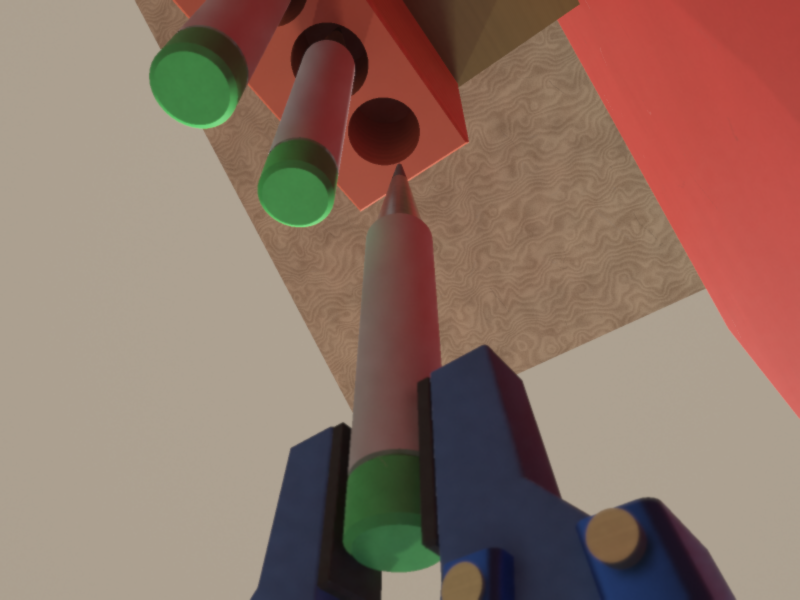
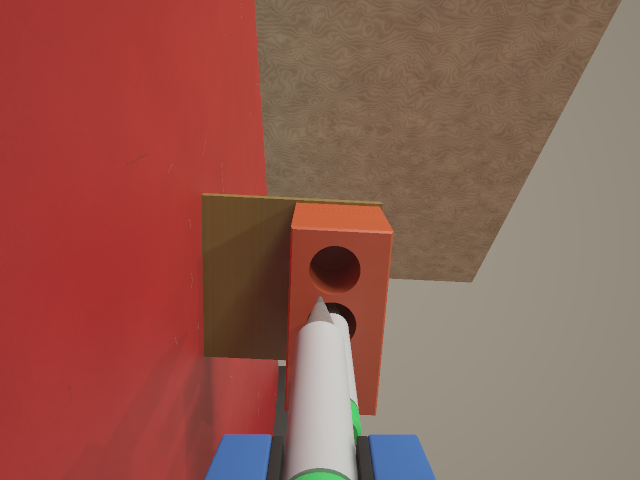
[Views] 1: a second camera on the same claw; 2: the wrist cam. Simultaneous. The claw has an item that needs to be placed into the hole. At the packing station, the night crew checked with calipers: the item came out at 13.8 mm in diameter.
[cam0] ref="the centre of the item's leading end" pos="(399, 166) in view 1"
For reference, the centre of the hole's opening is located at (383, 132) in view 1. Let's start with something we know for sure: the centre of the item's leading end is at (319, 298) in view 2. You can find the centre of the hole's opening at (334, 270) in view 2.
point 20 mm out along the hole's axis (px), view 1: (382, 165)
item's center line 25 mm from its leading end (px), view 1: (399, 221)
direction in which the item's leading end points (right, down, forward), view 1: [0.00, -0.64, 0.76]
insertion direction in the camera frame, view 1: [0.00, -0.64, 0.76]
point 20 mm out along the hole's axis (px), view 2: (336, 289)
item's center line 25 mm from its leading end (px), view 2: (319, 331)
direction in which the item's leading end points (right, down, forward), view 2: [0.00, -0.28, 0.96]
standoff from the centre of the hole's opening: 27.5 mm
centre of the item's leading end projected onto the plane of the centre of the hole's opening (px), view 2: (319, 271)
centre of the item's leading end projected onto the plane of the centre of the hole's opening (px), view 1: (399, 119)
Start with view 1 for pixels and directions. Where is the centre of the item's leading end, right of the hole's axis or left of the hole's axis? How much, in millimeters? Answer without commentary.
4.3 mm right
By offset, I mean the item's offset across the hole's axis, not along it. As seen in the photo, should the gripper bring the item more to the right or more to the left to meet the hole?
It should bring it more to the left.
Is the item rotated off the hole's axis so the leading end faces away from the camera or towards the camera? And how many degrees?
0.0°
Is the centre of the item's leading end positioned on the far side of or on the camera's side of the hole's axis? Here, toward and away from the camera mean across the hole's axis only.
camera's side
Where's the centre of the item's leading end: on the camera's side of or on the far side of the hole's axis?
camera's side
